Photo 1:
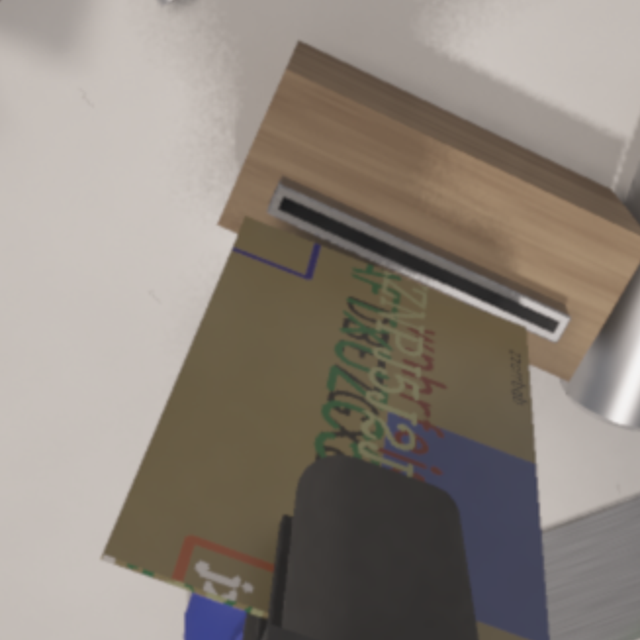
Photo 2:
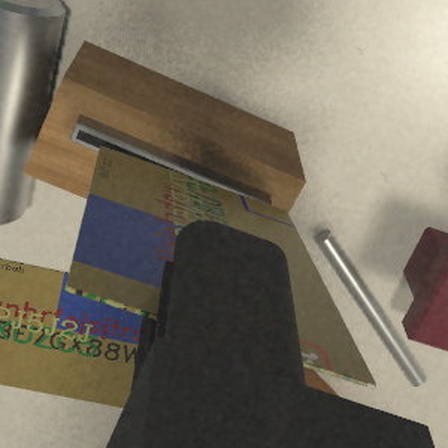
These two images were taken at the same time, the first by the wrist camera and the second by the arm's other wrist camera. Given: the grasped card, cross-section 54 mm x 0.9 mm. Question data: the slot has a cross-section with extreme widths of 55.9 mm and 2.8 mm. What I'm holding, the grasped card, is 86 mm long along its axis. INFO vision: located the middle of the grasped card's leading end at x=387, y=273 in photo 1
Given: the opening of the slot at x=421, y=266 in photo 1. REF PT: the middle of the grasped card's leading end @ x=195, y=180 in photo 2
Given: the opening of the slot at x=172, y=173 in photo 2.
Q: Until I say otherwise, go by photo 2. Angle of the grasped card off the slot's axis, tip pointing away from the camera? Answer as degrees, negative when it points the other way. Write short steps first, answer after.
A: Tip at x=195, y=180
20 mm back along its center line: x=199, y=204
If it were straight, that would be at x=193, y=215
The difference has a component of 11.4 px closer to the camera
At about 3.62 px/mm, that's 11.4 / 3.62 = 3.1 mm
Its back end leans asin(3.1 / 20) = 9° that way, so its tip points farther from the camera
=> +9
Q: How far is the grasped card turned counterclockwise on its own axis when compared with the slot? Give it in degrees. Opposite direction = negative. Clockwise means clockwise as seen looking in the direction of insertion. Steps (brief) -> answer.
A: Across its tip, its midline runs from x=105, y=148 to x=281, y=210
Matched to the slot, that would run from x=107, y=143 to x=279, y=215
So it's rolled about 3° counterclockwise
=> +3
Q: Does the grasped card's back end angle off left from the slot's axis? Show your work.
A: Tip at x=195, y=180
20 mm back along its center line: x=199, y=204
If it were straight, that would be at x=193, y=215
The difference has a component of 5.6 px right
At about 4.07 px/mm, that's 5.6 / 4.07 = 1.4 mm
Its back end leans asin(1.4 / 20) = 4° that way, so its tip points left
=> No
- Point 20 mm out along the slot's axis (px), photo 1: x=426, y=306
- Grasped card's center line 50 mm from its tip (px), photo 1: x=361, y=443
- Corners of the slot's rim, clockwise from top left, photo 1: x=283, y=195, x=561, y=321, x=553, y=334, x=277, y=209
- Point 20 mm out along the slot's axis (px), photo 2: x=168, y=208
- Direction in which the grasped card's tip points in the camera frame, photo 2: [-0.09, -0.21, 0.97]
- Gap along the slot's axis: 3.8 mm
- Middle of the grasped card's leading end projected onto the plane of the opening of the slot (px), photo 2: x=195, y=173
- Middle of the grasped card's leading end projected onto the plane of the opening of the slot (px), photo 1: x=386, y=266
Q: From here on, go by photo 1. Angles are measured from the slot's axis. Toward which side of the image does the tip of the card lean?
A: Right
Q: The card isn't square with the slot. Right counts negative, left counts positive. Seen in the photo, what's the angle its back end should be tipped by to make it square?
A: -6°
